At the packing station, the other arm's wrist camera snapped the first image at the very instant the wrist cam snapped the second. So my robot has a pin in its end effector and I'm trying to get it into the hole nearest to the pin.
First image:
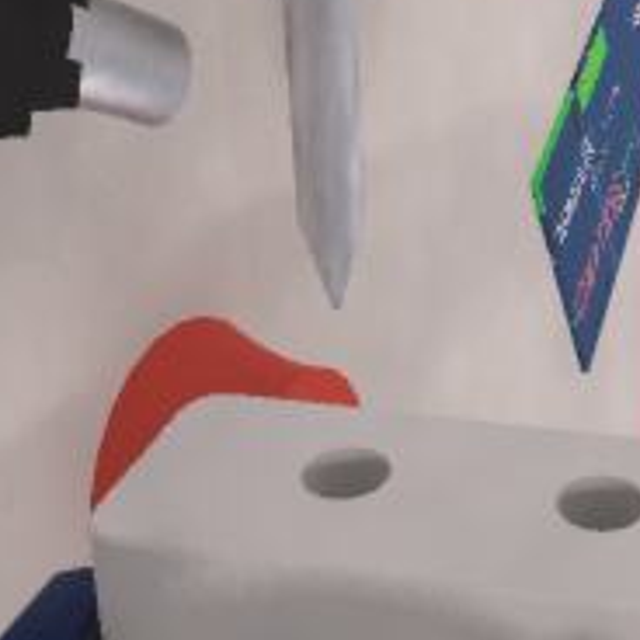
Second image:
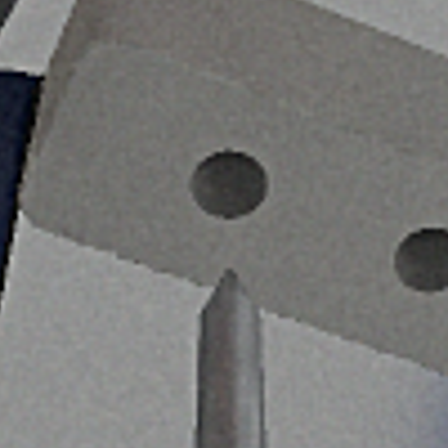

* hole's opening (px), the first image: [346, 472]
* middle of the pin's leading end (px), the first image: [336, 307]
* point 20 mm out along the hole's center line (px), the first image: [335, 283]
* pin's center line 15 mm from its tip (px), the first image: [327, 153]
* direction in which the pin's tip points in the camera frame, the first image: [-0.01, 0.95, 0.32]
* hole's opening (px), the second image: [229, 185]
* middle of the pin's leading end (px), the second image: [229, 271]
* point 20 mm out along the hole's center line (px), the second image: [229, 284]
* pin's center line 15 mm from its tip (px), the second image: [230, 359]
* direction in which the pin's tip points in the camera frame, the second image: [-0.02, -0.39, 0.92]
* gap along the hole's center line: 17.6 mm
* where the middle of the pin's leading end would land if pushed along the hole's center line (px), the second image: [229, 185]
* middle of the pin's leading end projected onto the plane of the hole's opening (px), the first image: [346, 472]

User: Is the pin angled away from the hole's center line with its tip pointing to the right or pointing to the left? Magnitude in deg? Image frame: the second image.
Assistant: 0.0°

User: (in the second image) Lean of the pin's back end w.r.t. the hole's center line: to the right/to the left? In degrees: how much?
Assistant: 0.0°
